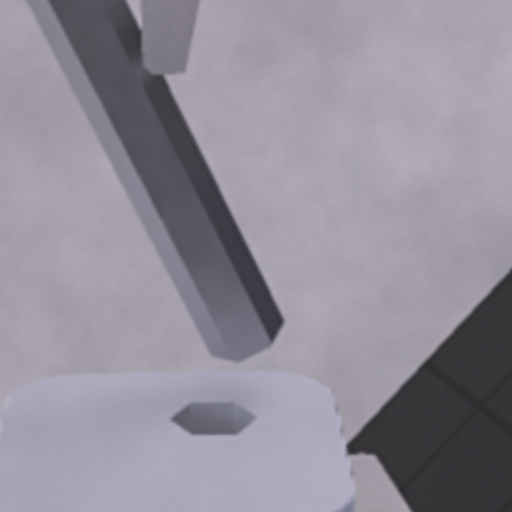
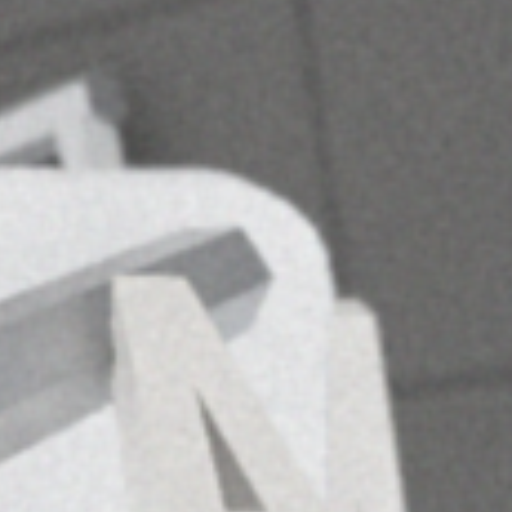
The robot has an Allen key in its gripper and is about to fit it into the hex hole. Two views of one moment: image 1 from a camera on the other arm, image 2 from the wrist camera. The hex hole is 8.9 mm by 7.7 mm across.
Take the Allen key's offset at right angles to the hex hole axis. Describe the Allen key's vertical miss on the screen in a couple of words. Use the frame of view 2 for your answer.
Too far up
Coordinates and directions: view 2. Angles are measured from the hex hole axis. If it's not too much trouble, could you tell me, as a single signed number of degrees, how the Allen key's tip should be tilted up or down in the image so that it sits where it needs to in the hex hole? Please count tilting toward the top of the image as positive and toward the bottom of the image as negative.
-3°
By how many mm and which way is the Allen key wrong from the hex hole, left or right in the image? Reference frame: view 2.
4.0 mm right
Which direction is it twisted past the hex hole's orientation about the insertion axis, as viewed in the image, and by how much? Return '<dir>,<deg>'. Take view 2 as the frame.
counterclockwise,5
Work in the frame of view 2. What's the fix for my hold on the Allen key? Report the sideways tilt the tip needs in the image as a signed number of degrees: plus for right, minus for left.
-25°
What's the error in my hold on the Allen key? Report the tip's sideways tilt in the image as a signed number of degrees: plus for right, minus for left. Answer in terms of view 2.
25°
